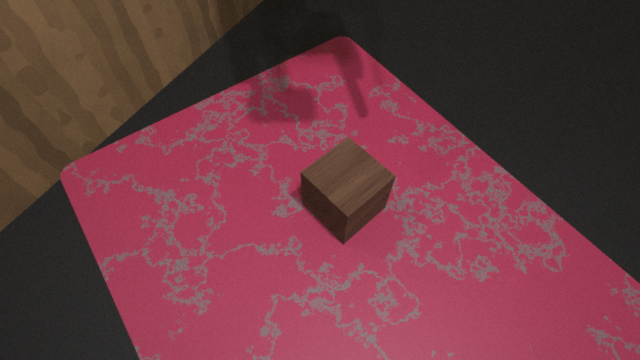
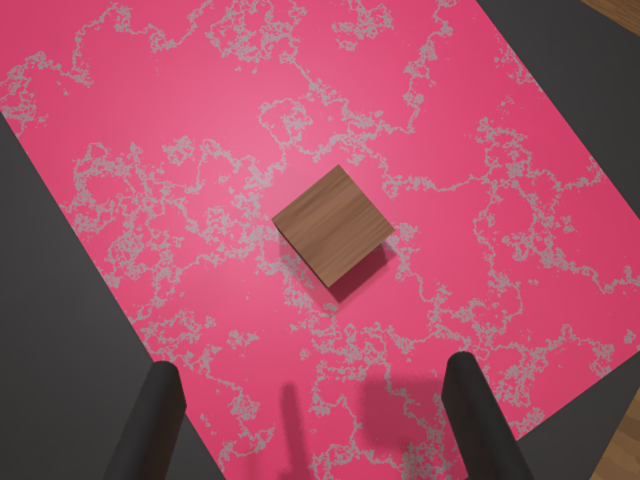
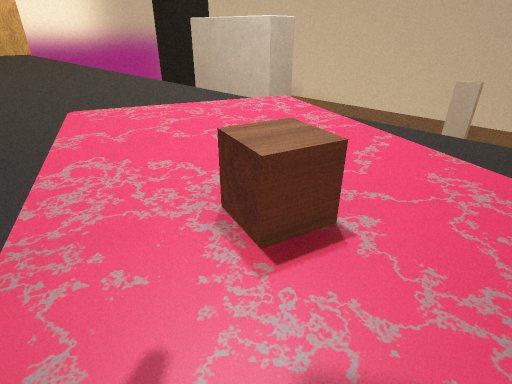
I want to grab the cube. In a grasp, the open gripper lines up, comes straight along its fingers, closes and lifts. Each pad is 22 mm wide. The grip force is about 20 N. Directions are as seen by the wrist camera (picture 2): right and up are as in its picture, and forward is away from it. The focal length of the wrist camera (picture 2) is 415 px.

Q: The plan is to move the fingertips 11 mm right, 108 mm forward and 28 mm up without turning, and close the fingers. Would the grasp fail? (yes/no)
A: yes

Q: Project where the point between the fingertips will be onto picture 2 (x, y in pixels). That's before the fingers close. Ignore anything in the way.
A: (336, 264)

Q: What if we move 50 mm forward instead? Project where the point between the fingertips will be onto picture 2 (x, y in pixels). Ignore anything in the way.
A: (315, 339)

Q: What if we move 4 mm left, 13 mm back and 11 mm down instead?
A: (299, 435)

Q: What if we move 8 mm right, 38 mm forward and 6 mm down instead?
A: (337, 362)

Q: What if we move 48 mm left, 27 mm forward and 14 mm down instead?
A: (185, 391)

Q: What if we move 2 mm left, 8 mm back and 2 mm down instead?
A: (307, 394)

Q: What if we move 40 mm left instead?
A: (180, 379)

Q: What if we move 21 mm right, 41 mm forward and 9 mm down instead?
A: (368, 366)

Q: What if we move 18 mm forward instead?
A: (314, 361)
